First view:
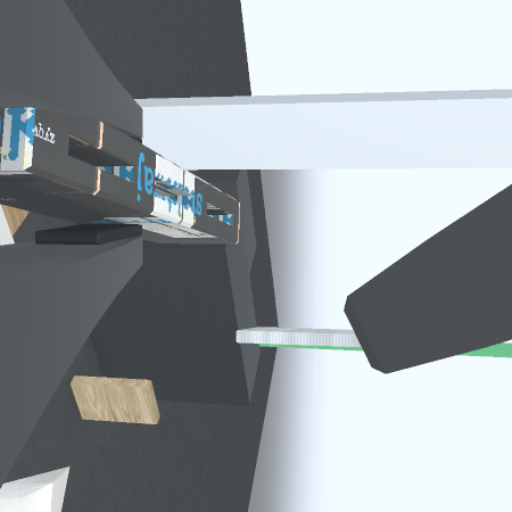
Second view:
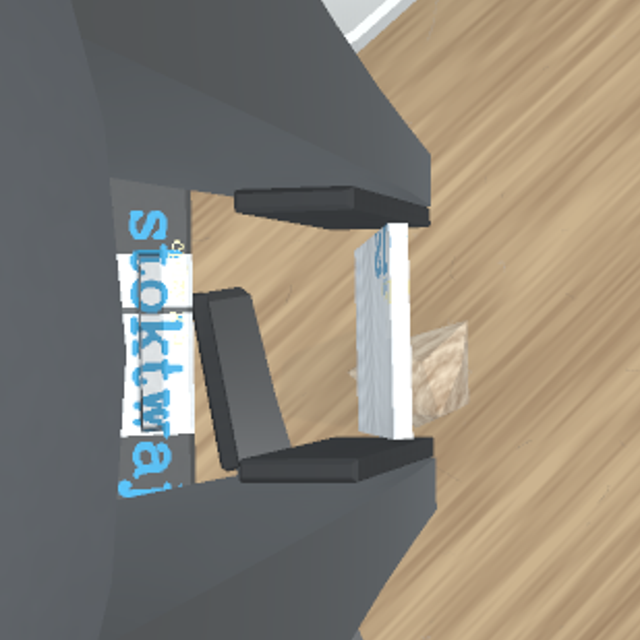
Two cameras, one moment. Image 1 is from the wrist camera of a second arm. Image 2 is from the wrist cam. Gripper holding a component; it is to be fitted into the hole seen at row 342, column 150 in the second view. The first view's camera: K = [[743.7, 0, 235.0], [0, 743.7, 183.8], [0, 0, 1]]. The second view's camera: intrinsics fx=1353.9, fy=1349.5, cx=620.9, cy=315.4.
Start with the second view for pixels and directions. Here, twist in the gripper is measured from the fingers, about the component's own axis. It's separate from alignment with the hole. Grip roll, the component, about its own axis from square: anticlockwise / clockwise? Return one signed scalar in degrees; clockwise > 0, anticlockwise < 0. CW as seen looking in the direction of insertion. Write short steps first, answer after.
Across its leading end, its midline runs from [362, 251] to [366, 431]
Square in the fingers, that would run from [362, 251] to [366, 431]
So it's rolled about 0°
Answer: 0

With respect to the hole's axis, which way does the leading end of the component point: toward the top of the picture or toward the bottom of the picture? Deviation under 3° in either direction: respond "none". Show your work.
Leading end at [364, 340]
30 mm back along its center line: [398, 331]
If it were straight, that would be at [398, 342]
The difference has a component of 11.1 px toward the top of the picture
At about 8.92 px/mm, that's 11.1 / 8.92 = 1.2 mm
Its tail end leans asin(1.2 / 30) = 2° that way, so its leading end points toward the bottom of the picture
Answer: none

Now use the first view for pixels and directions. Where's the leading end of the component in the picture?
[248, 334]

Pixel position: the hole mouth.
[176, 193]

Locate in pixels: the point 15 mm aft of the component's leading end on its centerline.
[327, 336]

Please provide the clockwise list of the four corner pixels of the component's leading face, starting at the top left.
[235, 330], [258, 326], [258, 337], [235, 342]

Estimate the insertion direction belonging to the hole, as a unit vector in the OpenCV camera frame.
[-0.97, 0.01, 0.24]

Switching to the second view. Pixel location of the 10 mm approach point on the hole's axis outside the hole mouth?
[148, 342]

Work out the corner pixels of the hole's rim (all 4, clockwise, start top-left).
[137, 252], [159, 252], [162, 431], [140, 432]

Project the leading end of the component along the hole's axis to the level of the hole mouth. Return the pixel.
[350, 340]

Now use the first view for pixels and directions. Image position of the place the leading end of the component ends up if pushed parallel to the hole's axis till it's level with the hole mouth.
[170, 331]
